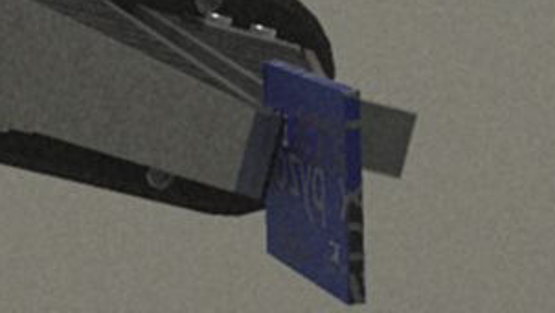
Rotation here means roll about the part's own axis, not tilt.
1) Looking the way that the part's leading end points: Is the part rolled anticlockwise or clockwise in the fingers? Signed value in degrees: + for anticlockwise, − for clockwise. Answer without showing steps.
-18

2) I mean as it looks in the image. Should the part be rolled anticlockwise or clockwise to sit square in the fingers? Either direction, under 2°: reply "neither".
clockwise
